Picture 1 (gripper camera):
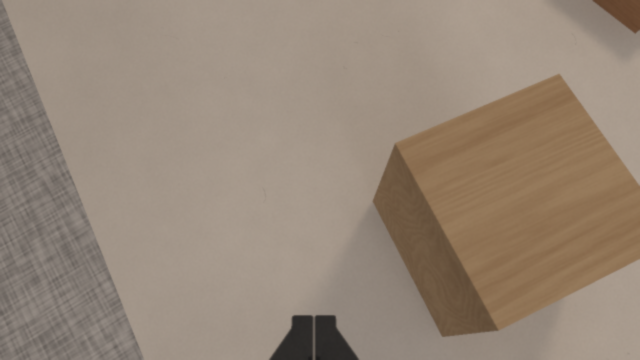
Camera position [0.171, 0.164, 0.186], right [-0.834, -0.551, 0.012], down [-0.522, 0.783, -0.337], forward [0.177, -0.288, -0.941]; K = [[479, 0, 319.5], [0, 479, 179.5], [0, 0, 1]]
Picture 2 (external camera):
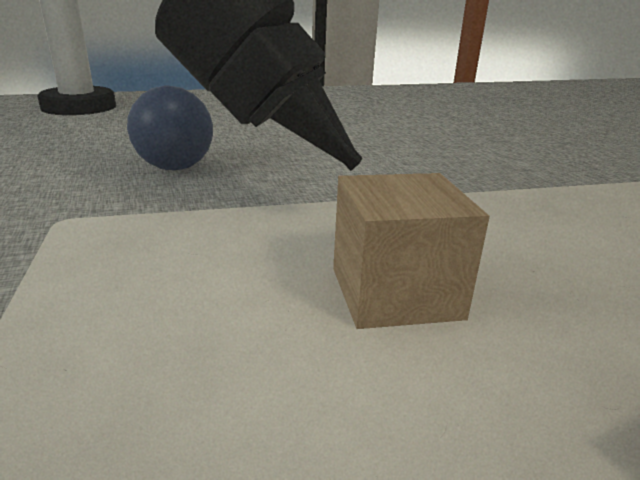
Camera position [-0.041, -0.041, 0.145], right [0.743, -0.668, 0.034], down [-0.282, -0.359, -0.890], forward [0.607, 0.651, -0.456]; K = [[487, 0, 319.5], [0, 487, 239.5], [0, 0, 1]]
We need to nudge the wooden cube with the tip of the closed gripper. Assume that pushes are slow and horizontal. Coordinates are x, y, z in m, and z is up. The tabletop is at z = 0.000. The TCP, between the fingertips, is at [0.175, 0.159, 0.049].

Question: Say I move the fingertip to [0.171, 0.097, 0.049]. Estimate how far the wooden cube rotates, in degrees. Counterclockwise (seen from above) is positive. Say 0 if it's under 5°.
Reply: -18
